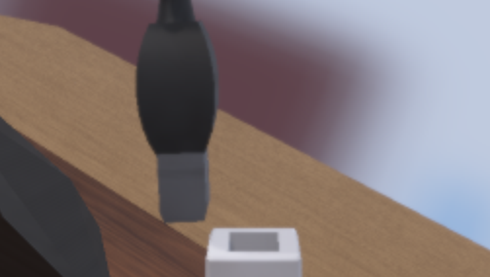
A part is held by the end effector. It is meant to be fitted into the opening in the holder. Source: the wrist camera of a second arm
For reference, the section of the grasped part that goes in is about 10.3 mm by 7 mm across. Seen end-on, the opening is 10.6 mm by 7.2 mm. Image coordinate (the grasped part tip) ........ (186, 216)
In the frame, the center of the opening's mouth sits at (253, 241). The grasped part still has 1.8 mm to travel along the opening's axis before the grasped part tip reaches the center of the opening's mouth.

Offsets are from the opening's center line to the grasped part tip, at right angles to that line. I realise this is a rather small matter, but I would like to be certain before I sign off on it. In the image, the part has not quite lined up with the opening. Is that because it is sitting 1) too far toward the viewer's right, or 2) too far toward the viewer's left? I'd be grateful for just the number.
2
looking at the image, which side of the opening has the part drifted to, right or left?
left
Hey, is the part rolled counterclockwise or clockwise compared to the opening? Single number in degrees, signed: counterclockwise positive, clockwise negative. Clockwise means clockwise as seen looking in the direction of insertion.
0.0
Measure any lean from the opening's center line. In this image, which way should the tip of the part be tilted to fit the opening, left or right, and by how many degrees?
Left, 2.5 degrees
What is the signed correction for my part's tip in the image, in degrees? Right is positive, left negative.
-2.5°
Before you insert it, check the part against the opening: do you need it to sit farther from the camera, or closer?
Closer
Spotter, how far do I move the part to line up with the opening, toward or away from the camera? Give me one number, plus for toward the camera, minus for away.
+8.4 mm
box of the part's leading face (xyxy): [164, 209, 207, 223]
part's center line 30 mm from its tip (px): (176, 19)
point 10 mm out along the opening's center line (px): (253, 173)
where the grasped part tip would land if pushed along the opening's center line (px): (186, 227)
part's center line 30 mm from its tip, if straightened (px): (184, 19)
